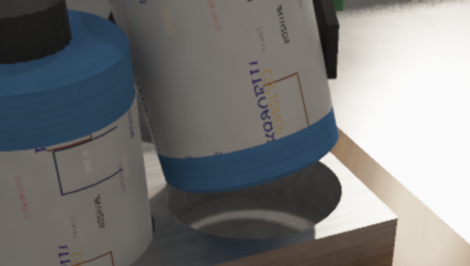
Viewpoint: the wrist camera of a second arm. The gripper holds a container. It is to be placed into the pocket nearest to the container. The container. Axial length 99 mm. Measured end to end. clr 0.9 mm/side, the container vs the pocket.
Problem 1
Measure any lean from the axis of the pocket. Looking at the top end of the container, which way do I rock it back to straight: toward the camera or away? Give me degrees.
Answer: Toward the camera, 12°

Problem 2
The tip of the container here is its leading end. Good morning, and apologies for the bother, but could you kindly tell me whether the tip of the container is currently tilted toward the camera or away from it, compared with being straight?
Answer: Toward

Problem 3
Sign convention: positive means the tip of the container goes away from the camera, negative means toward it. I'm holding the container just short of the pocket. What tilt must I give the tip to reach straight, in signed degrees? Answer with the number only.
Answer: 12

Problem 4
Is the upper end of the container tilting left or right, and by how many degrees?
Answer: Left, 13 degrees
